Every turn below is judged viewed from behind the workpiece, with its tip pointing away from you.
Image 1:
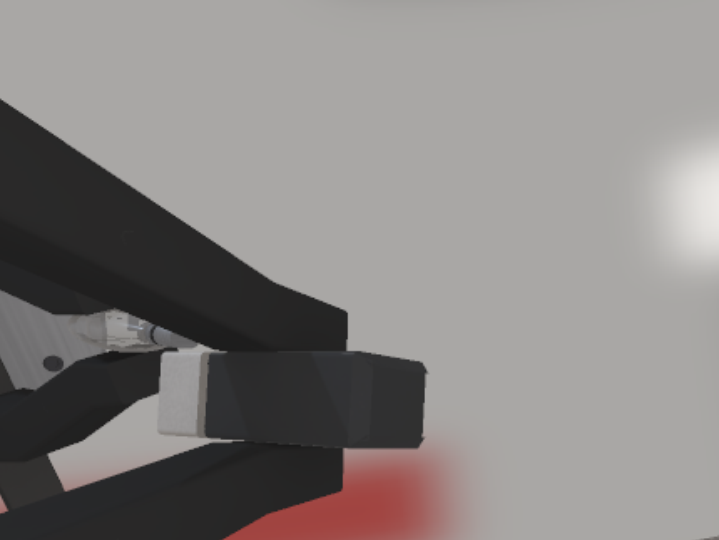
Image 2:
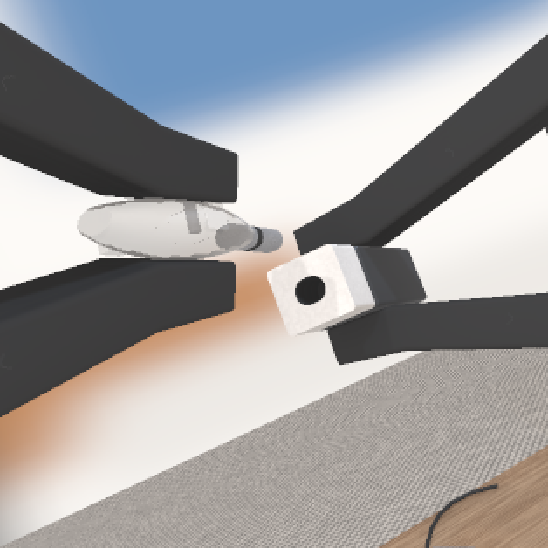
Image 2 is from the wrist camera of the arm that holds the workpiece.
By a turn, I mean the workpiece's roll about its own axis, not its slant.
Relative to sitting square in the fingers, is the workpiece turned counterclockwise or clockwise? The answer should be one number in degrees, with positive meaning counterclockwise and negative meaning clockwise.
20
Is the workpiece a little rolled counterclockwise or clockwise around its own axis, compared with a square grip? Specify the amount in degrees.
20 degrees counterclockwise
